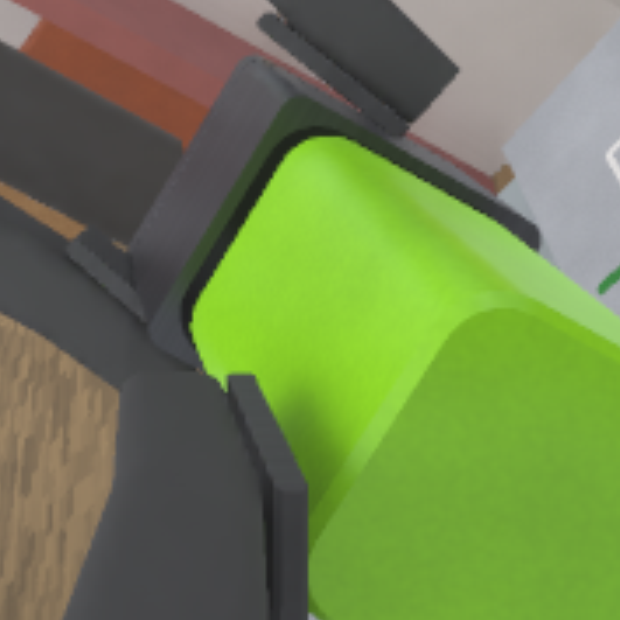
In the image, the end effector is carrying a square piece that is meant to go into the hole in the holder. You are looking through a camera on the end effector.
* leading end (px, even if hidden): (352,292)
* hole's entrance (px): (343,285)
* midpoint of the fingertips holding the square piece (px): (466,448)
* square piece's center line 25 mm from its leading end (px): (418,375)
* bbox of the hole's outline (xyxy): [160, 106, 530, 459]
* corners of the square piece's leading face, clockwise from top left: (310,127), (524,247), (393,451), (183,335)
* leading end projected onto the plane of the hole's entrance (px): (346,284)
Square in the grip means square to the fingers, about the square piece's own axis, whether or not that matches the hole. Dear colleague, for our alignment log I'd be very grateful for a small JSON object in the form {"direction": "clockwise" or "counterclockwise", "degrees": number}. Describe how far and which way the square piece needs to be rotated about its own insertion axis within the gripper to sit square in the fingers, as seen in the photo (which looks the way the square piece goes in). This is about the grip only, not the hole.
{"direction": "counterclockwise", "degrees": 30.4}
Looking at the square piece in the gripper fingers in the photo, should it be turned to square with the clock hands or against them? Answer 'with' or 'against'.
against
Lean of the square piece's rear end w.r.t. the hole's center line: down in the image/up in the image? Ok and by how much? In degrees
0.2° down
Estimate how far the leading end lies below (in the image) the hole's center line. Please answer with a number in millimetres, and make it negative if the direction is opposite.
0
